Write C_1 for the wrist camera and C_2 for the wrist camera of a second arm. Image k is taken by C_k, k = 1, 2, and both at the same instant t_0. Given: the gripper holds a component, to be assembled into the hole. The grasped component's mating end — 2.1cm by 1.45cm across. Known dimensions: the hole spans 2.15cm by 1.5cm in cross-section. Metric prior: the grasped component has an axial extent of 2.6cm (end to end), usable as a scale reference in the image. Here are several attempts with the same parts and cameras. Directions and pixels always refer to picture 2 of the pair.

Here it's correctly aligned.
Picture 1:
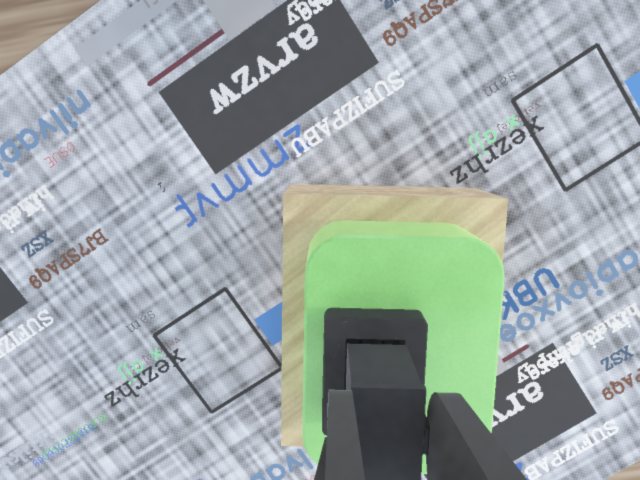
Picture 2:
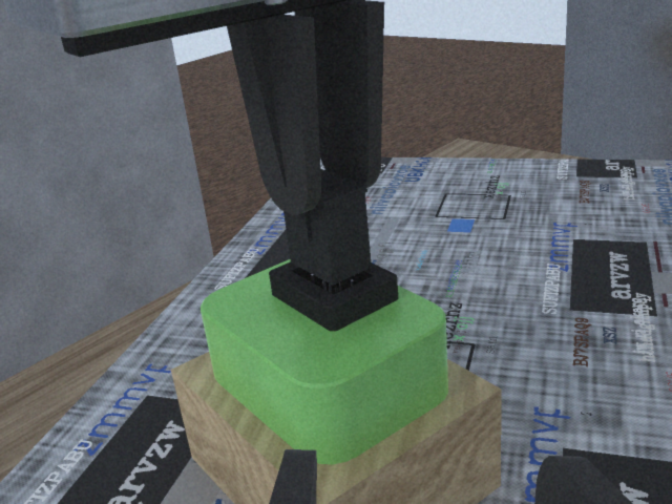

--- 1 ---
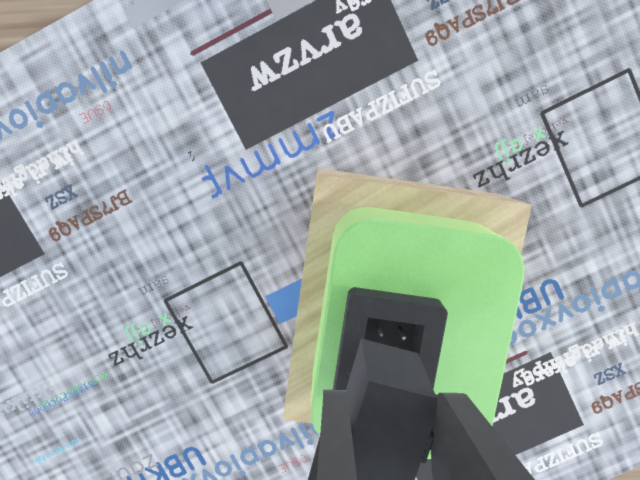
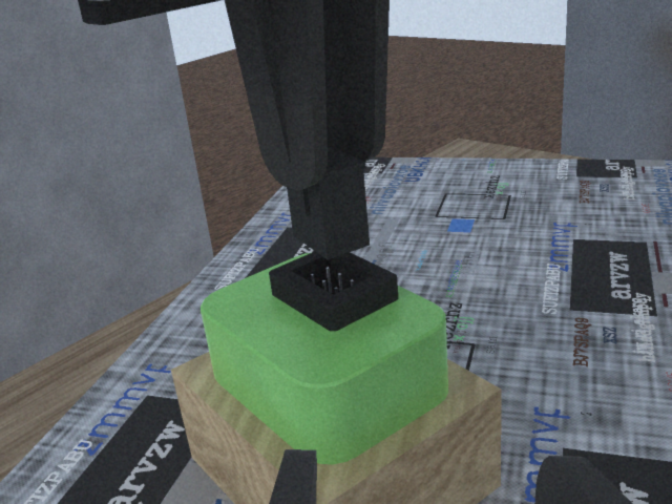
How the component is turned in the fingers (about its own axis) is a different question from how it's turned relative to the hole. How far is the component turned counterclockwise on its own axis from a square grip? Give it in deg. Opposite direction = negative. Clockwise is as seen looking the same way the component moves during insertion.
-14
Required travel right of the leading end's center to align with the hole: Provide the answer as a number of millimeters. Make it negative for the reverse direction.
-0.9
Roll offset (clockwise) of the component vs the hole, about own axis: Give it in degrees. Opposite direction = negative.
7
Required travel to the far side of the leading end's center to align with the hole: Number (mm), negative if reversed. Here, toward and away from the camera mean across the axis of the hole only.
-4.7
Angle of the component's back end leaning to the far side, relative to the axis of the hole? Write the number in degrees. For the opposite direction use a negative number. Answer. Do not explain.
0
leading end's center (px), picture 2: (330, 241)
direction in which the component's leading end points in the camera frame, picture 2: [0.09, 0.89, 0.44]

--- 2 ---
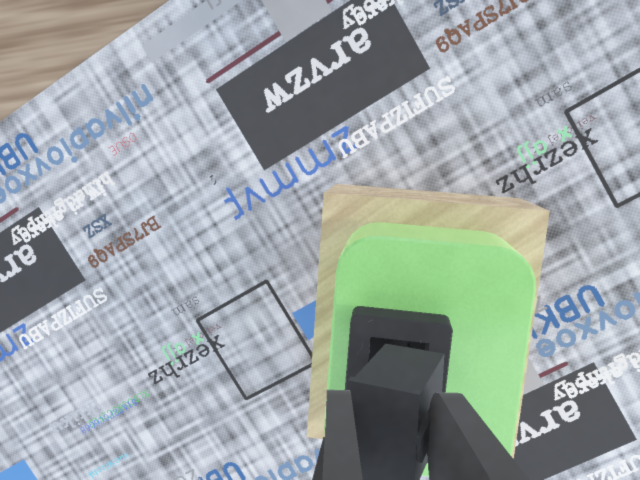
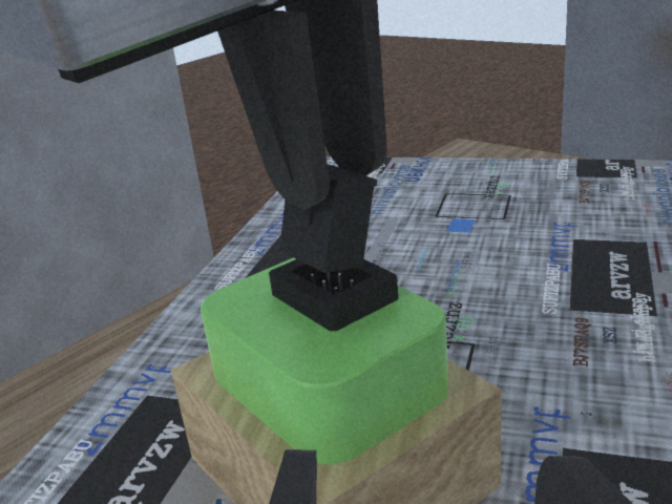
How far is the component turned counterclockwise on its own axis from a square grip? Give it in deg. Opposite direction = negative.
0
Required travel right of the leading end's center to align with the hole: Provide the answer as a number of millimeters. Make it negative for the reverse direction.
2.7
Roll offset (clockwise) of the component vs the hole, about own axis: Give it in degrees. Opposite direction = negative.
-3
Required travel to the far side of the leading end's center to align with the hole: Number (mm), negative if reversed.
3.0
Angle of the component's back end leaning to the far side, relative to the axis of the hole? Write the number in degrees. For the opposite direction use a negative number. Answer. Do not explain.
10
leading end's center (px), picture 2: (320, 259)
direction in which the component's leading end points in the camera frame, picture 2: [-0.12, 0.95, 0.28]
